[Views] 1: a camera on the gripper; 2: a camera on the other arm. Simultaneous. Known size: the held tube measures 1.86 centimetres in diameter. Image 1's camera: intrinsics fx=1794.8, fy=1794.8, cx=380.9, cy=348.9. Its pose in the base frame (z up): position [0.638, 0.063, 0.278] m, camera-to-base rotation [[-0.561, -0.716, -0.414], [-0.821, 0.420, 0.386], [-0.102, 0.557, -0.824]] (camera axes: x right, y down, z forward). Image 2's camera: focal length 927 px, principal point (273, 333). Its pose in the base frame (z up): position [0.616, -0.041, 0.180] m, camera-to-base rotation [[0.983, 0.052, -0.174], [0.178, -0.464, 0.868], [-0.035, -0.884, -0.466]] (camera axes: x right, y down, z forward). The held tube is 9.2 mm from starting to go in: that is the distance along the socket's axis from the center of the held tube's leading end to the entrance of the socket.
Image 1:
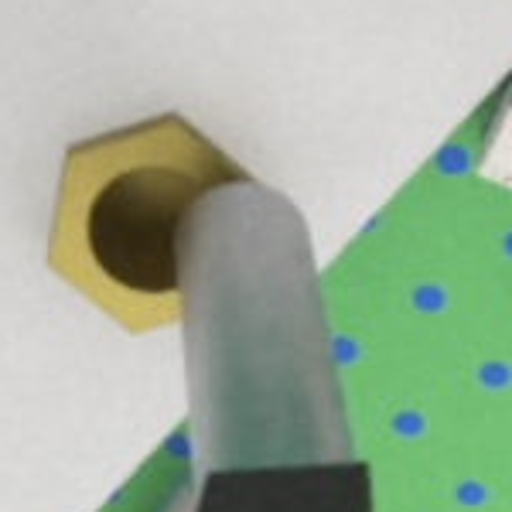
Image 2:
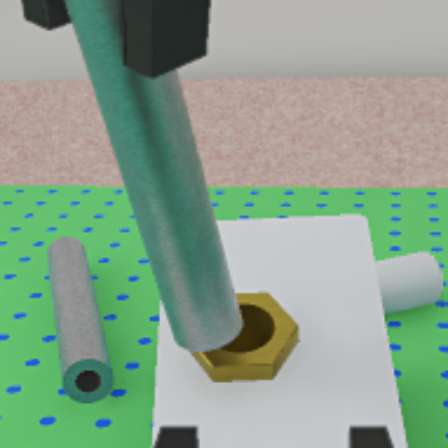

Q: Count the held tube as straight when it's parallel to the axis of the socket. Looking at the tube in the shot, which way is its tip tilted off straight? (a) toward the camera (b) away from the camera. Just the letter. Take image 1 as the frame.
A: a
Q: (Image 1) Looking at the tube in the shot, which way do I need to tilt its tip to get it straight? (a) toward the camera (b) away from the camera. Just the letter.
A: b
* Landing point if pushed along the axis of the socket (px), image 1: (239, 224)
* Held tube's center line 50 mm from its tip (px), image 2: (158, 160)
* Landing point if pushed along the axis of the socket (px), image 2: (210, 352)
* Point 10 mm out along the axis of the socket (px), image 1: (154, 251)
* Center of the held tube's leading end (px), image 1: (242, 243)
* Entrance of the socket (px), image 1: (154, 230)
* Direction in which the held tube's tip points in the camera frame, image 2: [0.18, 0.77, 0.61]
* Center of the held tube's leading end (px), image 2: (207, 328)
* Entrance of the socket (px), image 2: (241, 327)
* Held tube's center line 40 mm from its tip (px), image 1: (266, 406)
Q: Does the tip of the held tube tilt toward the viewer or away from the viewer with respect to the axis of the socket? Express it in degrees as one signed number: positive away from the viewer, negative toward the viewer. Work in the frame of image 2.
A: -9
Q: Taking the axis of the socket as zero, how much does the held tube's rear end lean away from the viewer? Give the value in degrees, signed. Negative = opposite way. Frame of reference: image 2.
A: 9
